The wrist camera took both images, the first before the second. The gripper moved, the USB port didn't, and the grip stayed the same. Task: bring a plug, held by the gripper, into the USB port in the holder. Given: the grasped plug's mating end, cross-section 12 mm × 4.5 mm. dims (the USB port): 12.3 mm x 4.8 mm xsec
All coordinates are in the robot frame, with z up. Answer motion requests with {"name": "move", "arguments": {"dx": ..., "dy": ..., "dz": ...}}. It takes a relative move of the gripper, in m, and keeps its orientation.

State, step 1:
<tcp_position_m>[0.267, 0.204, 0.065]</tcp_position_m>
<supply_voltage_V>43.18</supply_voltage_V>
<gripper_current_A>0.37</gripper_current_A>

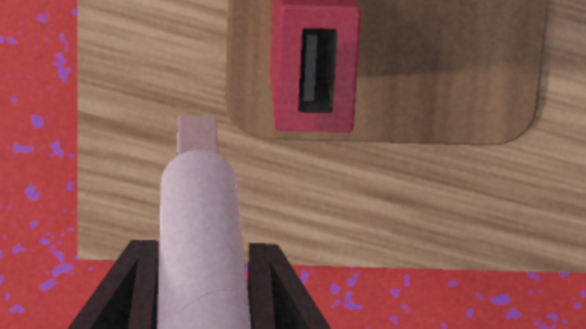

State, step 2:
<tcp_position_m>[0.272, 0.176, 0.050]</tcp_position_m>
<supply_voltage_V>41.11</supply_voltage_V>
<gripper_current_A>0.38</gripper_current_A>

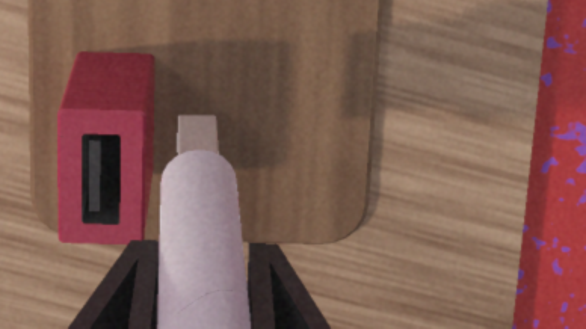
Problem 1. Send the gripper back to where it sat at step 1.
{"name": "move", "arguments": {"dx": -0.005, "dy": 0.028, "dz": 0.015}}

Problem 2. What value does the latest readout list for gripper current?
0.38 A

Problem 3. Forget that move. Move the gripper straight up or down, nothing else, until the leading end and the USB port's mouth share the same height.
{"name": "move", "arguments": {"dx": 0.000, "dy": 0.000, "dz": -0.002}}
